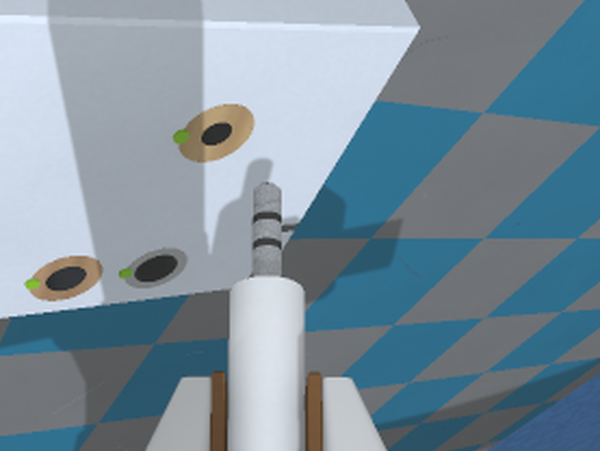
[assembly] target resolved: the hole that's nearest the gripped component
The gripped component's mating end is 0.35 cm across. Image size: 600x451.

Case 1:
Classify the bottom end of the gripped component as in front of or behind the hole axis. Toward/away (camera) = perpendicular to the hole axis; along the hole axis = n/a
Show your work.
Tip at (267, 188), hole at (216, 134)
Gap along the axis ≈ 6.9 mm
Pushed straight in, it lands at (247, 144)
Its miss has a component of 22.9 px away from the viewer
Scale that way ≈ 4.96 px/mm
Offset = 22.9 / 4.96 = 4.6 mm
=> Behind

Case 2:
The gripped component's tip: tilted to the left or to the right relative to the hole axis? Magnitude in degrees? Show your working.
Tip at (267, 188)
30 mm back along its center line: (266, 423)
If it were straight, that would be at (367, 401)
The difference has a component of 100.3 px to the left
At about 8.96 px/mm, that's 100.3 / 8.96 = 11.2 mm
Its back end leans asin(11.2 / 30) = 22° that way, so its tip points to the right
=> Right, 22°
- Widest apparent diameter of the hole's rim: 33 px
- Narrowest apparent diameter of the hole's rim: 20 px
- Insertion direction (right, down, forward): [-0.37, -0.88, 0.31]
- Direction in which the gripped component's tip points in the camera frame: [0.01, -0.96, 0.29]
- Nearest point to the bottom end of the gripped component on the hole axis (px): (237, 179)
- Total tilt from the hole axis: 22°
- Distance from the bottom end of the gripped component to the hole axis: 5.4 mm
